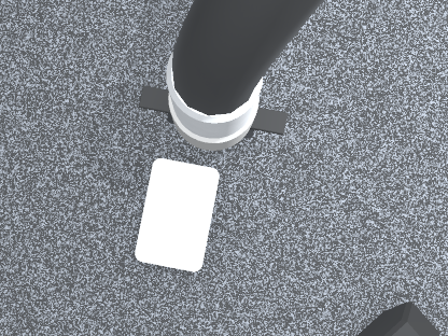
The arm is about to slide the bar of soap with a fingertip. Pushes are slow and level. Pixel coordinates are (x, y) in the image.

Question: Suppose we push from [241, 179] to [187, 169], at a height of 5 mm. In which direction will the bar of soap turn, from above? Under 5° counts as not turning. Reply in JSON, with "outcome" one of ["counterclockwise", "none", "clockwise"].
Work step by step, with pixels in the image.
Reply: In the image, it goes mostly left.
The center of mass is at [178, 214].
The push's line passes above the center of mass.
Pushing left, above the center of mass, turns it counterclockwise.
Answer: {"outcome": "counterclockwise"}
